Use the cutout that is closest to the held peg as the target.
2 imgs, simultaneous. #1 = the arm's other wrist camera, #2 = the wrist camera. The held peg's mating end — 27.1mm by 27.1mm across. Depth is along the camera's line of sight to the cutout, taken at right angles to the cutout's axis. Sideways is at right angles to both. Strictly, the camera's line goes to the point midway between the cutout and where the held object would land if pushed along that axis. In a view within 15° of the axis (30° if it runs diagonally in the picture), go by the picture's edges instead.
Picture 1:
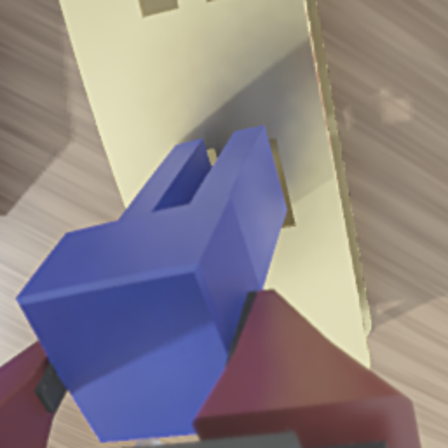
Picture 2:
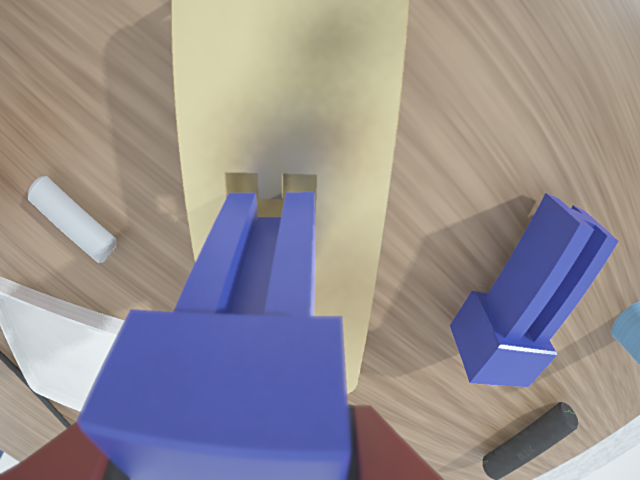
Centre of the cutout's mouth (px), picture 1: [238, 190]
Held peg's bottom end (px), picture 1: [231, 177]
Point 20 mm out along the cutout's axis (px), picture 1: [224, 224]
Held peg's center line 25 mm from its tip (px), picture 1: [210, 216]
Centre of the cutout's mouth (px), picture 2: [270, 215]
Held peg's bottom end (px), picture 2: [273, 229]
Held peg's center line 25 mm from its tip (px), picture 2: [263, 276]
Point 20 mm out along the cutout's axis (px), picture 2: [261, 248]
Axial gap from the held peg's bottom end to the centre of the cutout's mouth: 0.7 mm
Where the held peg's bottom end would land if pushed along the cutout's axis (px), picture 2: [273, 228]
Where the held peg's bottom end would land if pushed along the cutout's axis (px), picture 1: [231, 176]
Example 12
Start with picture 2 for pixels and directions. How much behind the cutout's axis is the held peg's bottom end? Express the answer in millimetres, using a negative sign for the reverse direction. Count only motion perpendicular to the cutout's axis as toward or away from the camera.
+4.7
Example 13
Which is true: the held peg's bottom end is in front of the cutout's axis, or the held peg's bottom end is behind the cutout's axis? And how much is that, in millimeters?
4.7 mm behind
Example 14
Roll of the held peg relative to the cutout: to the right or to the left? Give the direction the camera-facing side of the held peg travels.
Left
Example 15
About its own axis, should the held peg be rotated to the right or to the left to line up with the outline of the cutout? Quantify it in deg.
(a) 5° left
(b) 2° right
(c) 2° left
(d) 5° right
b
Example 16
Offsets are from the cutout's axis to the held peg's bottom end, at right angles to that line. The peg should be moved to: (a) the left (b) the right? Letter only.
a
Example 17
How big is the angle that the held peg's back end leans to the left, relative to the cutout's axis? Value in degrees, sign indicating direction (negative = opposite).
-1
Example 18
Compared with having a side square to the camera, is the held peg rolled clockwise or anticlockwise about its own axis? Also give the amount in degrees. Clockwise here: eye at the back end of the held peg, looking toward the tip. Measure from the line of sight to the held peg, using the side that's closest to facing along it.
14° anticlockwise
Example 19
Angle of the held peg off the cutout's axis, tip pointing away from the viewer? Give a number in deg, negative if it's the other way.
-1
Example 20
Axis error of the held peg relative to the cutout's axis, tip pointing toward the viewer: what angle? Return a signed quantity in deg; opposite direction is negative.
+1
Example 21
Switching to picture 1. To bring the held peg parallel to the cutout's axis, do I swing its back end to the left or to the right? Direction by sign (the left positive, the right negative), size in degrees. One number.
-1
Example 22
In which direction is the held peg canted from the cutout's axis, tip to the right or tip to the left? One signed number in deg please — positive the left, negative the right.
-1
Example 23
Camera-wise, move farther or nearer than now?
Farther
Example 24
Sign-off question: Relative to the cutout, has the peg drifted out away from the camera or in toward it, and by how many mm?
In toward the camera, 3.6 mm
